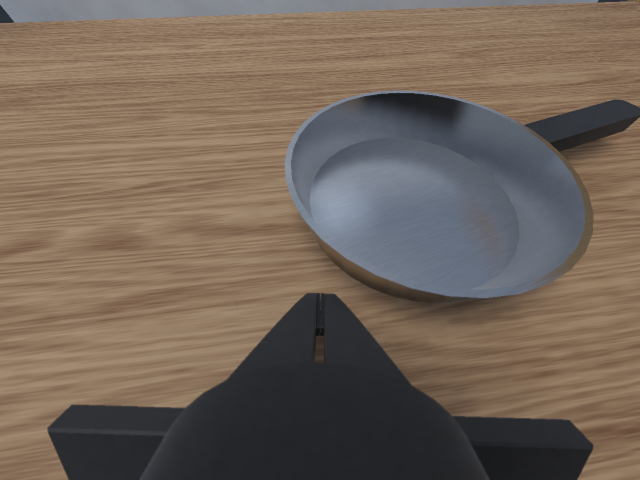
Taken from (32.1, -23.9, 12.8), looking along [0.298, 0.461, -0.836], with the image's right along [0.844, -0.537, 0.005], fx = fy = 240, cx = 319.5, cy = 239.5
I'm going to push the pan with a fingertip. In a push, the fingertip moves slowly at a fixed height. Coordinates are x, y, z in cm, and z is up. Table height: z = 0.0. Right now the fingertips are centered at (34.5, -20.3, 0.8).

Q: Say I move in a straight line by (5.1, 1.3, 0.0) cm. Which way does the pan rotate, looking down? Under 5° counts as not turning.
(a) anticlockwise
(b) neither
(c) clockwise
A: b

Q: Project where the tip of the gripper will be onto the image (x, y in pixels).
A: (379, 235)

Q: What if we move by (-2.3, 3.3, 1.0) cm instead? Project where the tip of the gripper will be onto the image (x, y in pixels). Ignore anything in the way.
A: (249, 260)

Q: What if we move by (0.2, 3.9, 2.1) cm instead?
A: (283, 219)

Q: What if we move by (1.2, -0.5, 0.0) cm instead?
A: (345, 291)

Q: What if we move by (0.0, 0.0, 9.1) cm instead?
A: (324, 134)
